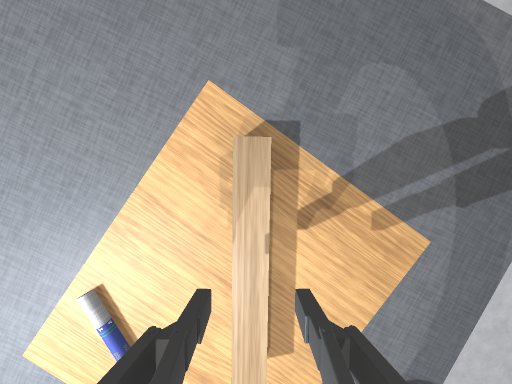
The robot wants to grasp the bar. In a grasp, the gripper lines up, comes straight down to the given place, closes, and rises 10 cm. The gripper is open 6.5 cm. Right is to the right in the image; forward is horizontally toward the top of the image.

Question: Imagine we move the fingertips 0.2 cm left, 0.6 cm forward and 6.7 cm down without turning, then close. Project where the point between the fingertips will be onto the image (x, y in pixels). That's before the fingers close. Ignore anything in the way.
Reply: [251, 258]

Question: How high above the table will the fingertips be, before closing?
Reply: 1.4 cm

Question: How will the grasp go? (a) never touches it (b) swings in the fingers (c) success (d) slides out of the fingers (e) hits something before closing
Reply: c
